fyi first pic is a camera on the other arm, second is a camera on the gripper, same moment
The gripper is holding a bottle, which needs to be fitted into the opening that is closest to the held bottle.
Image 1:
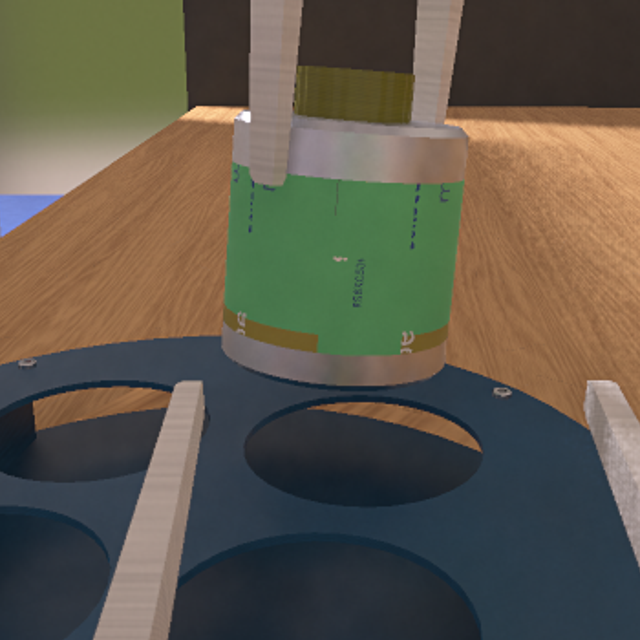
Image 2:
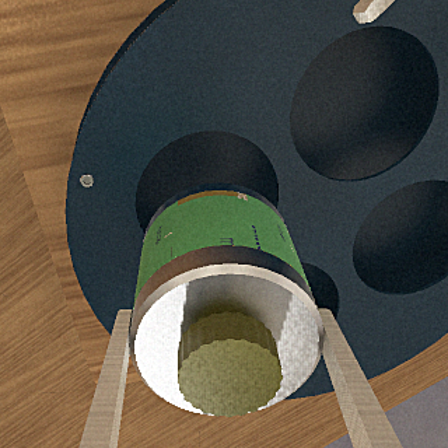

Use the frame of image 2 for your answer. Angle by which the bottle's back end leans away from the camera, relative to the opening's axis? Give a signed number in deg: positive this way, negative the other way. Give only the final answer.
-3
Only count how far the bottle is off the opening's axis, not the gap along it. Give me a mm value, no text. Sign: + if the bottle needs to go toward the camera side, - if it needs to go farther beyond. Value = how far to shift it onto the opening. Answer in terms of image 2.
9.9
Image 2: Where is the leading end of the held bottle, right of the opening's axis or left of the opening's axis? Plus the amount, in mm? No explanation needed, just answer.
left, 3.7 mm
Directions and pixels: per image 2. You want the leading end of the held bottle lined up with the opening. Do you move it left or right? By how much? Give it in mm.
right, 3.7 mm
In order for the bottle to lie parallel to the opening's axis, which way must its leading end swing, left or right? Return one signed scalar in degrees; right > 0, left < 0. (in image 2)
-6
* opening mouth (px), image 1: (363, 444)
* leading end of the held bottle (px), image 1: (332, 357)
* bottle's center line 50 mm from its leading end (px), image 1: (348, 169)
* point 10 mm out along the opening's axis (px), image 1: (363, 410)
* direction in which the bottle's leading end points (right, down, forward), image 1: [-0.08, 0.98, 0.20]
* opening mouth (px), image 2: (208, 202)
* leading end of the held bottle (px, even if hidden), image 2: (215, 248)
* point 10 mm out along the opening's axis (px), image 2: (212, 212)
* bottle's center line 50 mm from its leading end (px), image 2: (223, 324)
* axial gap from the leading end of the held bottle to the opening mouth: 22.2 mm
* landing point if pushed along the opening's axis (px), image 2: (207, 223)
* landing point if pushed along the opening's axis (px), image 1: (332, 432)
